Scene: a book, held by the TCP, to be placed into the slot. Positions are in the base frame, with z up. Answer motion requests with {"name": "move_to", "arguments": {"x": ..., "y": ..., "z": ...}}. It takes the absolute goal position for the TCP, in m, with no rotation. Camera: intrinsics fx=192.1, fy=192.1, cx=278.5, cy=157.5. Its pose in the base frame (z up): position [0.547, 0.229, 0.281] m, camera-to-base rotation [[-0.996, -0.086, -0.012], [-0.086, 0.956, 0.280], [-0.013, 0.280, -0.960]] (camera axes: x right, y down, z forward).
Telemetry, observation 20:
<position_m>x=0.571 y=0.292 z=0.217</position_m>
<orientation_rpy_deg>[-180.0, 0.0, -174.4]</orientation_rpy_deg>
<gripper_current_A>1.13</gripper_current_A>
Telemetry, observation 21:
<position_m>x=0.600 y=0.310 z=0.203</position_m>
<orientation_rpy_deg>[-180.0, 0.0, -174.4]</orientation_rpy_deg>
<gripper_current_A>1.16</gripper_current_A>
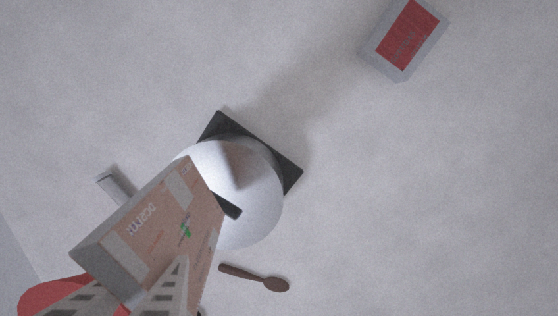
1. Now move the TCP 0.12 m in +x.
{"name": "move_to", "arguments": {"x": 0.720, "y": 0.310, "z": 0.203}}
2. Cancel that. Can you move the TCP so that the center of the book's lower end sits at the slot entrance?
{"name": "move_to", "arguments": {"x": 0.601, "y": 0.335, "z": 0.173}}
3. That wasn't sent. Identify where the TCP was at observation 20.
x=0.571 y=0.292 z=0.217
